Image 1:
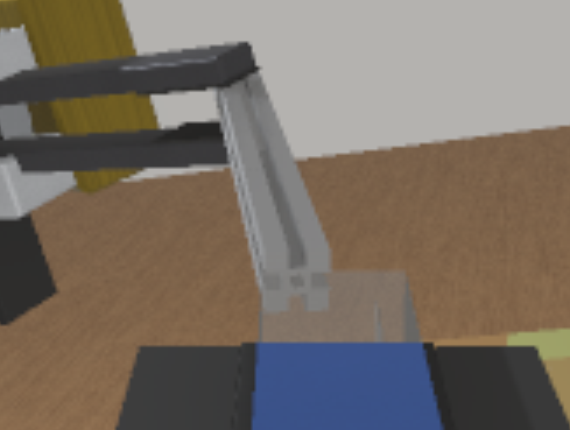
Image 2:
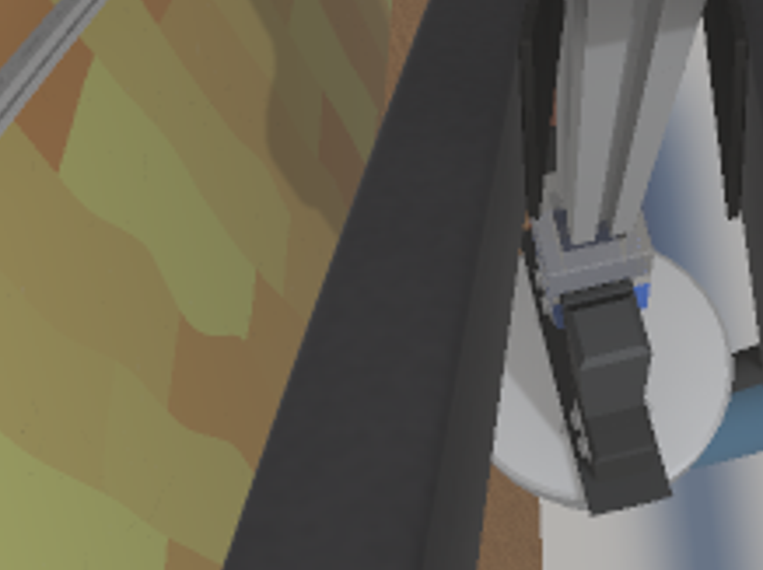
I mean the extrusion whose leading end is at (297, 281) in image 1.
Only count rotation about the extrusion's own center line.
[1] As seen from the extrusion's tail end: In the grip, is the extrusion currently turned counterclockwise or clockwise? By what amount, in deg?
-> 15° counterclockwise
